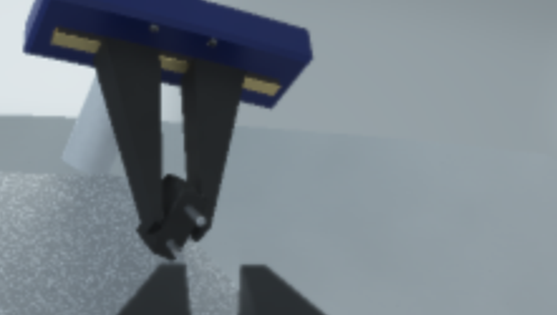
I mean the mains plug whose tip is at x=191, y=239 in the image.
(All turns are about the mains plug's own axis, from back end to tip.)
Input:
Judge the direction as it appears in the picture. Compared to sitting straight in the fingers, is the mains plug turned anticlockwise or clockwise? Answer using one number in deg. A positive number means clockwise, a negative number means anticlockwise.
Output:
+14
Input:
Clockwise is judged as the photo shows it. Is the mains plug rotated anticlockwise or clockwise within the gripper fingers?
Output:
clockwise
